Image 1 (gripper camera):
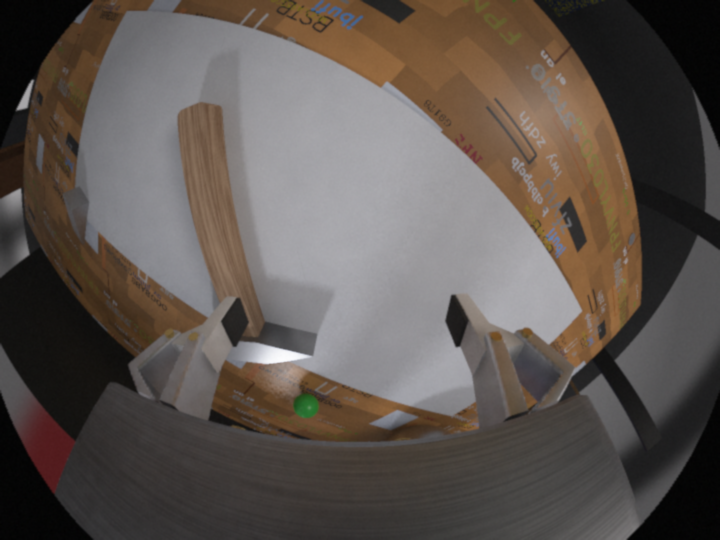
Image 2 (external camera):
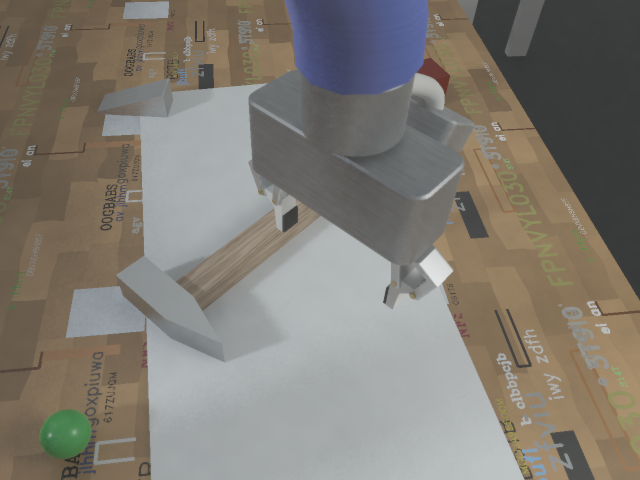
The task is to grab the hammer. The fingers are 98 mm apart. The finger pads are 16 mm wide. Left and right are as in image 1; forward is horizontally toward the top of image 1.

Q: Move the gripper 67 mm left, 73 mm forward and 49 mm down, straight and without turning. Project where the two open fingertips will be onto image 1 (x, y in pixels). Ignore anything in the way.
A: (176, 167) and (313, 139)

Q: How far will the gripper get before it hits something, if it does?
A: All the way
